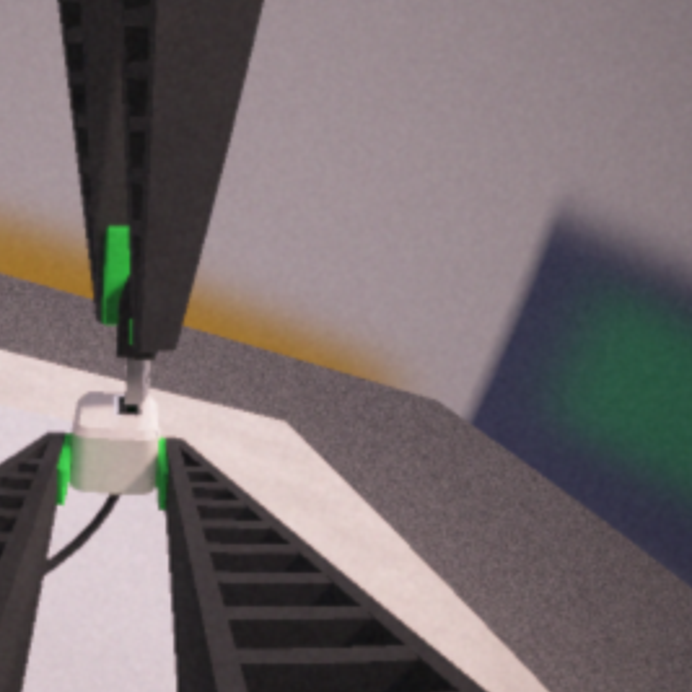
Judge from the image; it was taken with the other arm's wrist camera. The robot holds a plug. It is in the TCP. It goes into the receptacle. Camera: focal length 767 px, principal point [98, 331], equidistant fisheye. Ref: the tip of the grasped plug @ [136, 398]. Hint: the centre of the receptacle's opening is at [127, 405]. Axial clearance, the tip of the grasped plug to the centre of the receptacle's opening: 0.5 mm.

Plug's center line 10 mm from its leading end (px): [139, 360]
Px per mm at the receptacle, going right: 4.0
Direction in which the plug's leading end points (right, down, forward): [-0.04, 0.98, 0.21]
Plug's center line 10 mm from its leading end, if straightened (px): [139, 361]
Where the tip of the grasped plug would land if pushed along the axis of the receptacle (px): [136, 400]
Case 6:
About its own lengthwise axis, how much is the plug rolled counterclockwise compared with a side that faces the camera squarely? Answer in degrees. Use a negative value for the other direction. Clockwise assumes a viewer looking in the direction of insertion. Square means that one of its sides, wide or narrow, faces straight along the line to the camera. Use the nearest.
-8
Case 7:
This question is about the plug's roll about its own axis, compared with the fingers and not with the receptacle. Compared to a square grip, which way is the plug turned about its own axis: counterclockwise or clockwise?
Clockwise
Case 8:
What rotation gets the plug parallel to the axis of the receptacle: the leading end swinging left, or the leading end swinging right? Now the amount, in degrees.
0°
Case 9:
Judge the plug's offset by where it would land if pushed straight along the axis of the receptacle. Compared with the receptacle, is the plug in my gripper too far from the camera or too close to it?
It's too far from the camera.
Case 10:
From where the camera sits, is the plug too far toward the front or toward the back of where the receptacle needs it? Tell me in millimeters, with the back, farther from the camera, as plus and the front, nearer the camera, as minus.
+3.9 mm
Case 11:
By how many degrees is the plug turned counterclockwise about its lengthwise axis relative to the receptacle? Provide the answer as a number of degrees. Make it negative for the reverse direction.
-10
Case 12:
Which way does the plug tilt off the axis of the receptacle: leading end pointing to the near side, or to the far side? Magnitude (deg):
Near side, 3°
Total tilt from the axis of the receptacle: 3°
